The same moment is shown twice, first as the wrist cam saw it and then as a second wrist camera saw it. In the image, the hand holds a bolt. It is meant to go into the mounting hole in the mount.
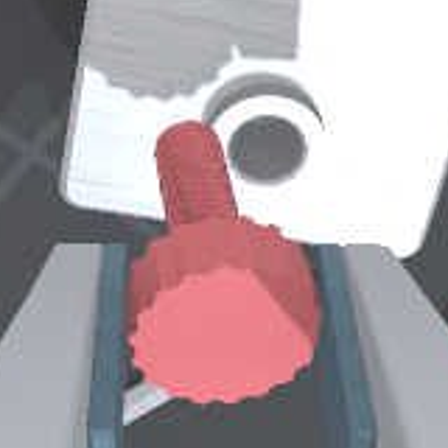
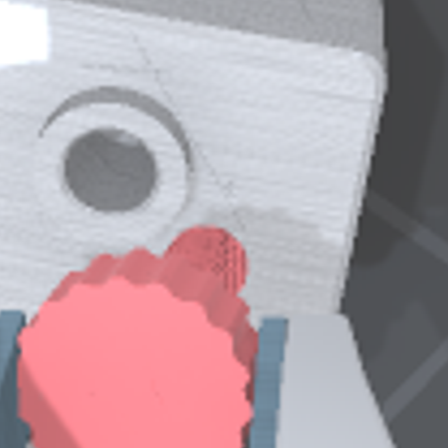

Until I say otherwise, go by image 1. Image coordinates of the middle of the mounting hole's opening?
(267, 151)
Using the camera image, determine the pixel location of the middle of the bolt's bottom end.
(187, 146)
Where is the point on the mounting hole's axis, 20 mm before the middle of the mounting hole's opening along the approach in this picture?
(278, 235)
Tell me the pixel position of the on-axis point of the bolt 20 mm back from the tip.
(211, 261)
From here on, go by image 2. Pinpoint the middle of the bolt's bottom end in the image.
(207, 263)
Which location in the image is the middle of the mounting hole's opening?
(109, 175)
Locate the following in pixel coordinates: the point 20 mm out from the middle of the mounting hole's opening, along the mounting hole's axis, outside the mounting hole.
(82, 274)
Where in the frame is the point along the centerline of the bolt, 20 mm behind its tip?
(161, 340)
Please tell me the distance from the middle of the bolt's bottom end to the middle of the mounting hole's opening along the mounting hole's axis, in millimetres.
8.5
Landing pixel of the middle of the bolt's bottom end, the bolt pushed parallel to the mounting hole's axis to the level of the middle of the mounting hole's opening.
(213, 221)
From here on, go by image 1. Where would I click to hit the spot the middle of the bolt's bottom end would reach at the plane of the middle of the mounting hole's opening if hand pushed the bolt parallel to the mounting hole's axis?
(186, 114)
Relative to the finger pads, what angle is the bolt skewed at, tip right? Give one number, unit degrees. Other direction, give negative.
-7
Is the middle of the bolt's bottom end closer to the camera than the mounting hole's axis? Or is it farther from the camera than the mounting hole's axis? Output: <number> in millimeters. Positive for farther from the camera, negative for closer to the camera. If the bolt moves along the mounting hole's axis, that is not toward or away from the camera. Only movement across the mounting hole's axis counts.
-5.8
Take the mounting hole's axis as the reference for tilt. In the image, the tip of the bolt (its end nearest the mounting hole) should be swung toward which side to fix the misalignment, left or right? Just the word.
right
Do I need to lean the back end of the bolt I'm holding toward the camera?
Yes.
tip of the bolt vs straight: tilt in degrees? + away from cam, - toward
-10°
